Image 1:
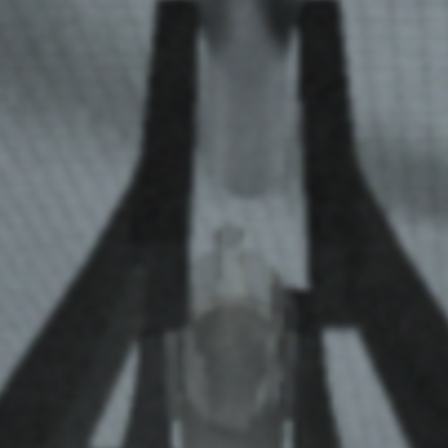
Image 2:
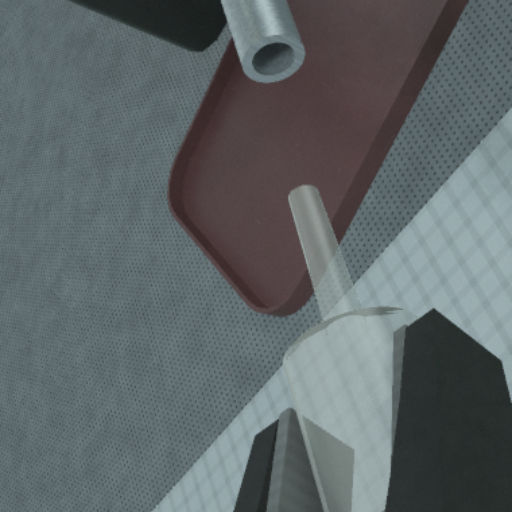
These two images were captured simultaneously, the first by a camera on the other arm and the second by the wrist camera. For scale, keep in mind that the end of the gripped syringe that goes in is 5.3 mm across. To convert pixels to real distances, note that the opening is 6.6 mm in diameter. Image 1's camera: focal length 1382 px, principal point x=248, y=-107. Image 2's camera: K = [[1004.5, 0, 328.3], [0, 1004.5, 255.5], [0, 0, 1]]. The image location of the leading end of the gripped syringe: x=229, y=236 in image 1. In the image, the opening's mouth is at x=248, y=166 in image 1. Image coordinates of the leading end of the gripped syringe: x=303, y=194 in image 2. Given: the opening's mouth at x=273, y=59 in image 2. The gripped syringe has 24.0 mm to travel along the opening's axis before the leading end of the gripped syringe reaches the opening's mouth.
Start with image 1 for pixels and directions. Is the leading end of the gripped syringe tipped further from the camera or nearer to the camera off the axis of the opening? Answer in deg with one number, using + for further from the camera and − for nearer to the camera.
1

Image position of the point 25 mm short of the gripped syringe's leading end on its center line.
x=230, y=298

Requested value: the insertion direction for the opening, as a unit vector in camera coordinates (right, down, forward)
[0.00, -0.60, -0.80]

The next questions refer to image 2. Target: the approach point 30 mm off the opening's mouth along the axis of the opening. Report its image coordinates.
x=328, y=217

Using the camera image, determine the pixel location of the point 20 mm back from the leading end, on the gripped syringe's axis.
x=342, y=316

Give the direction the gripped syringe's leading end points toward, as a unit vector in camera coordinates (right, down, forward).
[-0.27, -0.80, 0.54]

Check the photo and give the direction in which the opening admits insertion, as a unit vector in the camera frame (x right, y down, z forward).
[-0.27, -0.80, 0.53]

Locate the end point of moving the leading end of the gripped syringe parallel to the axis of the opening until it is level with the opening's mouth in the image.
x=261, y=71

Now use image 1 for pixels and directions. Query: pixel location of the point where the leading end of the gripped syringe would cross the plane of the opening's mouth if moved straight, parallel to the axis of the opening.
x=227, y=165

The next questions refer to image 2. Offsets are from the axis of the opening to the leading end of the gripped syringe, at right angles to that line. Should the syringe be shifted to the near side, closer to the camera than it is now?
Yes

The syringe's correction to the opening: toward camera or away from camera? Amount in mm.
Toward camera, 1.7 mm.
